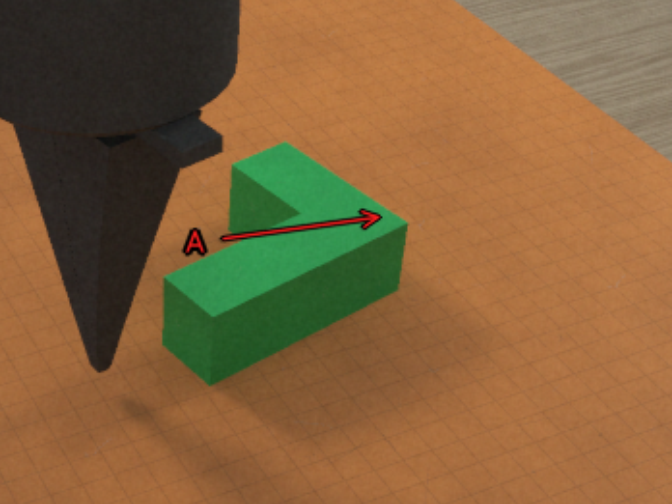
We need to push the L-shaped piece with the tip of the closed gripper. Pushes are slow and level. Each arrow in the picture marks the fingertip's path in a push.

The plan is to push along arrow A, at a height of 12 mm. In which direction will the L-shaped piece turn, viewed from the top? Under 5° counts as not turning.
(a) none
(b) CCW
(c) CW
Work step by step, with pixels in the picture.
The push goes from [223, 238] to [378, 217].
In the picture, it goes mostly right.
The center of mass is at [287, 259]. Projected to the push's height, it's at [286, 267].
The push's line passes above the center of mass.
Pushing right, above the center of mass, turns it clockwise.
Answer: c
